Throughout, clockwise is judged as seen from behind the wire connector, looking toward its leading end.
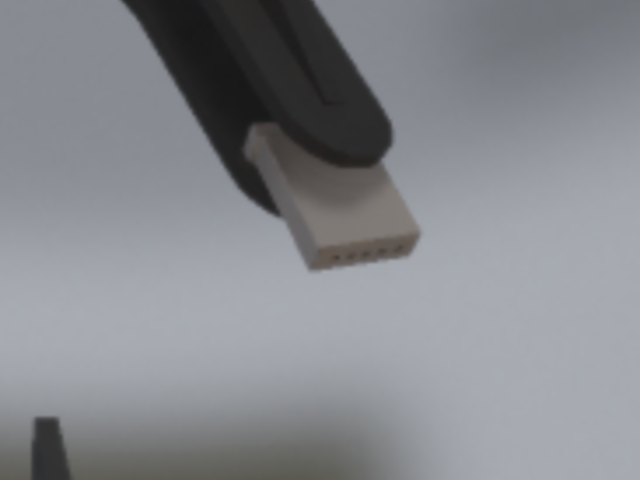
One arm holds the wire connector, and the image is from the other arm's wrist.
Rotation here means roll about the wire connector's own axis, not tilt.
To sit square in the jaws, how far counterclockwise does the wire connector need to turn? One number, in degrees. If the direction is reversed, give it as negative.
18

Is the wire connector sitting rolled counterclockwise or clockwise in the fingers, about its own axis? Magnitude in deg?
18° clockwise
